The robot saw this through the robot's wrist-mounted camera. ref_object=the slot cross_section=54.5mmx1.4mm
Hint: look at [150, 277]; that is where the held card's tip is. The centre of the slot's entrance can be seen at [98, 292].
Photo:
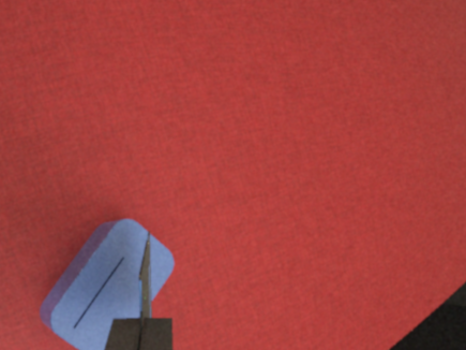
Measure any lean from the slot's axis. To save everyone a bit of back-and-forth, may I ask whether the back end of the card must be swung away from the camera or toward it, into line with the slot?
Away
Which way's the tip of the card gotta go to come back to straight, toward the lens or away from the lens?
Toward
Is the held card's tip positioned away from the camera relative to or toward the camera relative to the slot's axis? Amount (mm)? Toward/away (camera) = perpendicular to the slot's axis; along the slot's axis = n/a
Away, 17.9 mm
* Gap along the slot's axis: 31.3 mm
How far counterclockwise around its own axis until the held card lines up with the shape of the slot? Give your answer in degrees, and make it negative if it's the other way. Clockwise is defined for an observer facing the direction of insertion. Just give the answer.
-42
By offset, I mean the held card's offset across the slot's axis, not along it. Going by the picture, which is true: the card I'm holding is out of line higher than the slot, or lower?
higher
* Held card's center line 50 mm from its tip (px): [146, 309]
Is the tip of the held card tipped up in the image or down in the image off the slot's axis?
Up
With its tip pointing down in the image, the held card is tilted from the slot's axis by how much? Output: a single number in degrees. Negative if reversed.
-19
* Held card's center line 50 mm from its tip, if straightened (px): [195, 283]
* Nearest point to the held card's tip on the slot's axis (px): [116, 297]
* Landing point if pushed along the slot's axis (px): [129, 274]
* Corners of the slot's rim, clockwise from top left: [122, 257], [123, 259], [75, 327], [73, 326]
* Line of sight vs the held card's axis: 17°
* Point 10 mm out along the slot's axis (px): [104, 293]
